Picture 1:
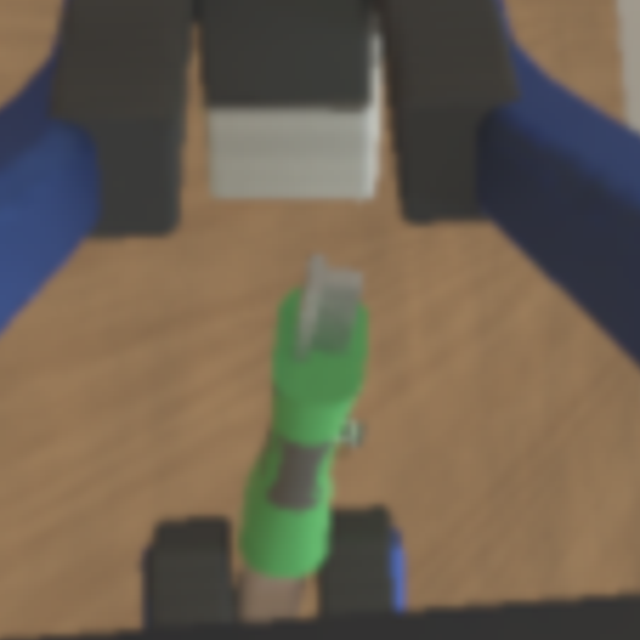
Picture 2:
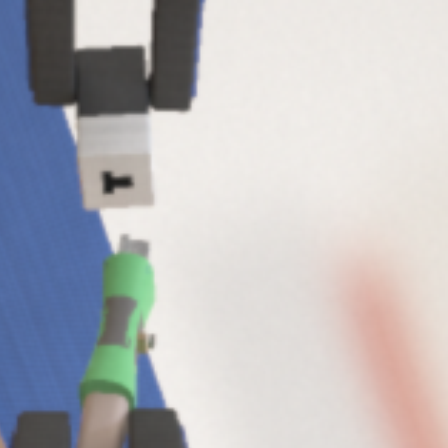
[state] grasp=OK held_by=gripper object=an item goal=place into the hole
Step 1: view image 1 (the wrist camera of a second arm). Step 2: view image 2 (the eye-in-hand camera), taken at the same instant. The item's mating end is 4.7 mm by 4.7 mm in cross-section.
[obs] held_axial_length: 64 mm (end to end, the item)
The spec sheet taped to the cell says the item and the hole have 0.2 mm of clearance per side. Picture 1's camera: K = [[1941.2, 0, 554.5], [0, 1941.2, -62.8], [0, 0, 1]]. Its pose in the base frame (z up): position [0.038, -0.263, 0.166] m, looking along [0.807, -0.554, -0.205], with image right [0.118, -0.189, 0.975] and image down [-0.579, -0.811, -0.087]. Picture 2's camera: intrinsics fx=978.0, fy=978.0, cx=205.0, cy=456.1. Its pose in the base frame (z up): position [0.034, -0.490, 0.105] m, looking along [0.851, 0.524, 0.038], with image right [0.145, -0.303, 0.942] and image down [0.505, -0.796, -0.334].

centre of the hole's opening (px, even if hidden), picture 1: (297, 146)
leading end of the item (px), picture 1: (335, 276)
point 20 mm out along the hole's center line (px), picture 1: (306, 319)
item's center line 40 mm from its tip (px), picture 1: (274, 563)
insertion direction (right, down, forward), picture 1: [0.04, -0.81, -0.59]
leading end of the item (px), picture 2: (136, 244)
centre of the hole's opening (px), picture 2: (117, 182)
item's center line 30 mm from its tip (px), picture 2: (110, 393)
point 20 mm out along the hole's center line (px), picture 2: (121, 269)
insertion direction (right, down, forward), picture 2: [-0.08, -0.85, 0.52]
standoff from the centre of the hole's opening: 15 mm
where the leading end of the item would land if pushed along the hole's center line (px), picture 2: (132, 181)
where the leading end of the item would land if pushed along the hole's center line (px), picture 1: (330, 147)

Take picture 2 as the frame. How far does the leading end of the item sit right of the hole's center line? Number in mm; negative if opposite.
3

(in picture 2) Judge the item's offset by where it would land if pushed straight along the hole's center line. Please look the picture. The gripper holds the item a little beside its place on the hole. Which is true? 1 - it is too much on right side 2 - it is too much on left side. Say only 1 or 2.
1

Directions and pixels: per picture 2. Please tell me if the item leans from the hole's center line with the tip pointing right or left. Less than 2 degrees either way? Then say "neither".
right

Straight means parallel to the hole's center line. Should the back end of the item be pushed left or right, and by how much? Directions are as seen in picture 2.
Right, 10°

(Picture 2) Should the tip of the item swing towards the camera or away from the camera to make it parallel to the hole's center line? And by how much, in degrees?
0 degrees

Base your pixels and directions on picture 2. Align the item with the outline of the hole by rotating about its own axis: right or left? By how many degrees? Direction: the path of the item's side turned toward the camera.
Hard to tell from this view: probably between 25 degrees left and 8 degrees right. I'd look again from closer, or from another side.

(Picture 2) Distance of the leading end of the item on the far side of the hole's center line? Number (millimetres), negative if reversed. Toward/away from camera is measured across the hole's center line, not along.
0
